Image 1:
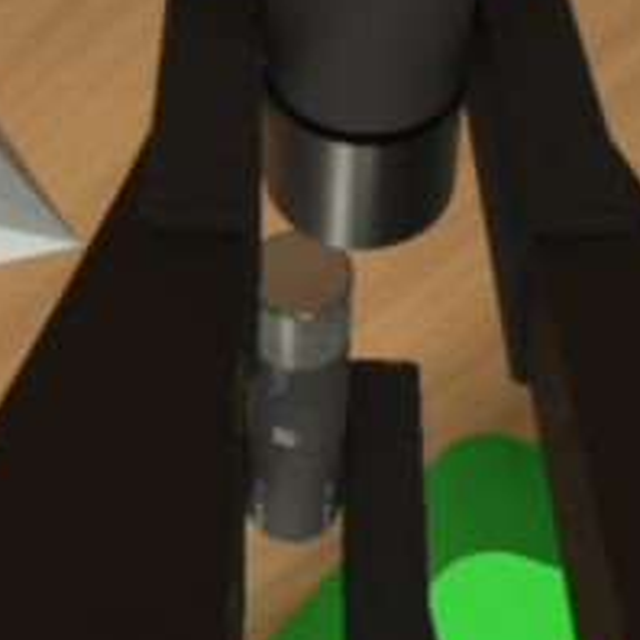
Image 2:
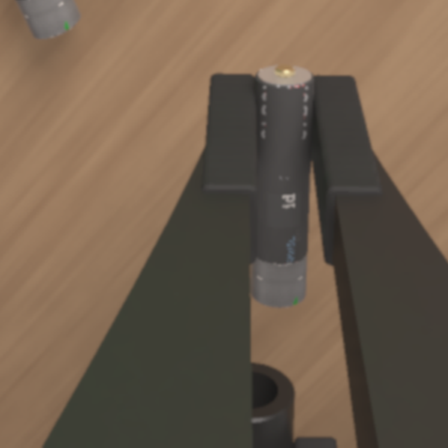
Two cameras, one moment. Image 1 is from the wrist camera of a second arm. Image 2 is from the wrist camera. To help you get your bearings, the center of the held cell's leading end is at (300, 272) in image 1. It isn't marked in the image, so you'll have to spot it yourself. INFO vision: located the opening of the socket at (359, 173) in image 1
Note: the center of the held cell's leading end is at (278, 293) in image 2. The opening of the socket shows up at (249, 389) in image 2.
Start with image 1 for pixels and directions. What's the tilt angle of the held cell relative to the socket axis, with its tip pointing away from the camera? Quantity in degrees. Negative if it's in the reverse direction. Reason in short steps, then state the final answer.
Tip at (300, 272)
30 mm back along its center line: (295, 433)
If it were straight, that would be at (295, 439)
The difference has a component of 5.9 px further from the camera
At about 8.38 px/mm, that's 5.9 / 8.38 = 0.7 mm
Its rear end leans asin(0.7 / 30) = 1° that way, so its tip points nearer to the camera
Answer: -1
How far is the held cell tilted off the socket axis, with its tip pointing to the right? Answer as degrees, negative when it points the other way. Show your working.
Tip at (300, 272)
30 mm back along its center line: (295, 433)
If it were straight, that would be at (295, 439)
The difference has a component of 0.5 px to the left
At about 9.49 px/mm, that's 0.5 / 9.49 = 0.1 mm
Its rear end leans asin(0.1 / 30) = 0° that way
Answer: 0
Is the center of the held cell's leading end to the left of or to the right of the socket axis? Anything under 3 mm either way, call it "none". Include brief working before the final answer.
Tip at (300, 272), socket at (359, 173)
Gap along the axis ≈ 19.3 mm
Pushed straight in, it lands at (303, 147)
Its miss has a component of 56.9 px to the left
Scale that way ≈ 11.04 px/mm
Offset = 56.9 / 11.04 = 5.2 mm
Answer: left
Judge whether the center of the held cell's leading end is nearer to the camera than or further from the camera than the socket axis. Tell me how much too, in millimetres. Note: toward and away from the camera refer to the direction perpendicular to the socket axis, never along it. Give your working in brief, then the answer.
Image 1: tip at (300, 272), socket at (359, 173)
Image 2: tip at (278, 293), socket at (249, 389)
Let g be the gap along the axis, d the offset away from image 1's camera, and s the offset to the right in image 1
s ≈ -5.2 mm
In image 1 it looks 9.8 mm out along the axis: 0.61 g - 0.79 d - 0.02 s = 9.8
In image 2 it looks 17.1 mm out along the axis: 0.79 g + 0.61 d - 0.04 s = 17.1
Solving: g = 19.3 mm, d = 2.7 mm
Answer: further, 2.7 mm
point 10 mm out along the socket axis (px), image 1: (355, 239)
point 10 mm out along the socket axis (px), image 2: (250, 345)
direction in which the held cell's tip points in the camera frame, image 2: [-0.02, 0.96, 0.29]
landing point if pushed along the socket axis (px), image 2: (275, 380)
